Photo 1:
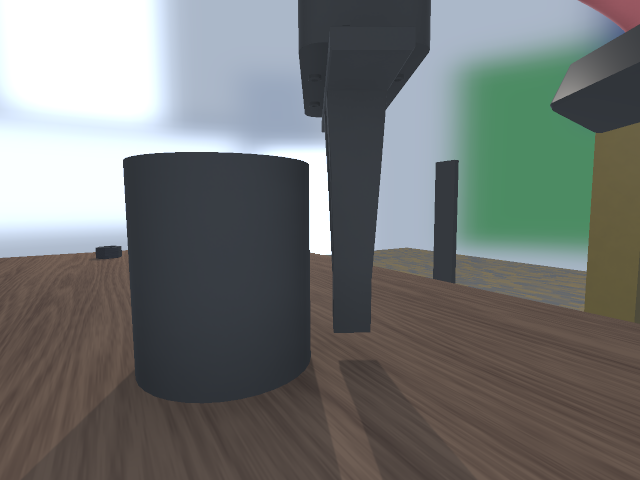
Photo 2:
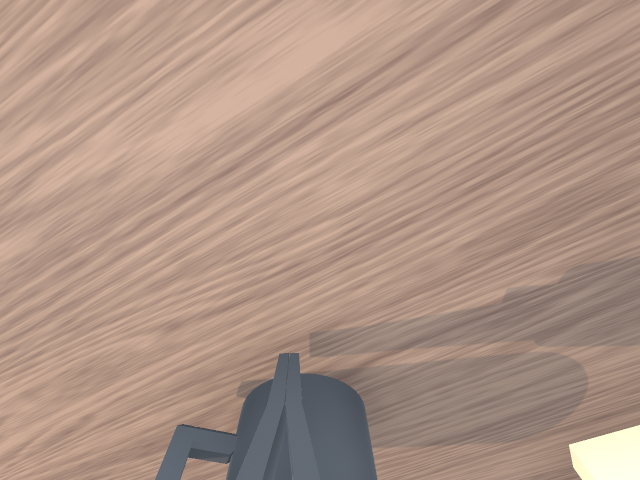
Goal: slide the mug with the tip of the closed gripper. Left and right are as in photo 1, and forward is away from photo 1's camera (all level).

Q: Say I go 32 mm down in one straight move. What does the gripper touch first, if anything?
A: The table
